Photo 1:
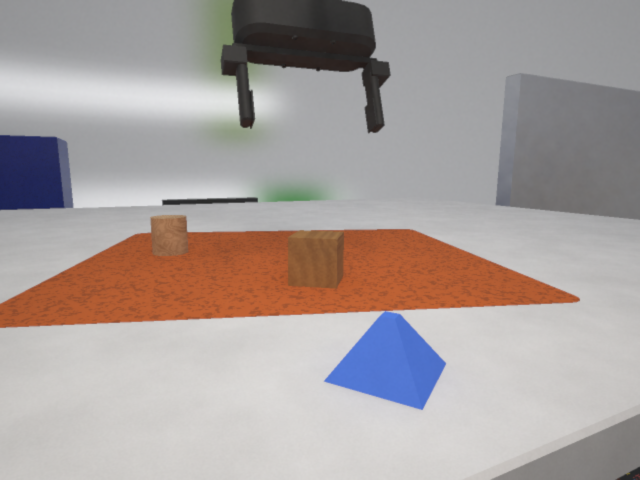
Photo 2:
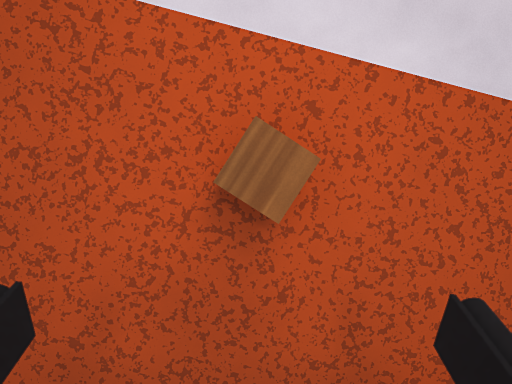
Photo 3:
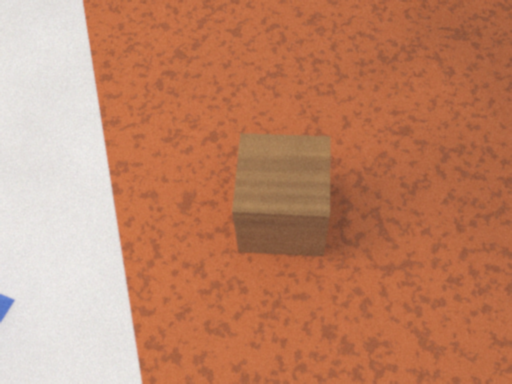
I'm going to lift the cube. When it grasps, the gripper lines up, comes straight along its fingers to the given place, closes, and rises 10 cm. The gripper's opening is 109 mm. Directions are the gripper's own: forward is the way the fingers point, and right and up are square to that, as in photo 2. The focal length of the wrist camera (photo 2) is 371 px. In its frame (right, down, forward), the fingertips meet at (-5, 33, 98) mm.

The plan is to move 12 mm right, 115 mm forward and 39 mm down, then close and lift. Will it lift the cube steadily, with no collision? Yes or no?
No

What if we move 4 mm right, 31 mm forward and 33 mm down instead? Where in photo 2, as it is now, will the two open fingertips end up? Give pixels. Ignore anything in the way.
(104, 318) and (392, 326)

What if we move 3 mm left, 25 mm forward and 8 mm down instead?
(64, 274) and (390, 284)
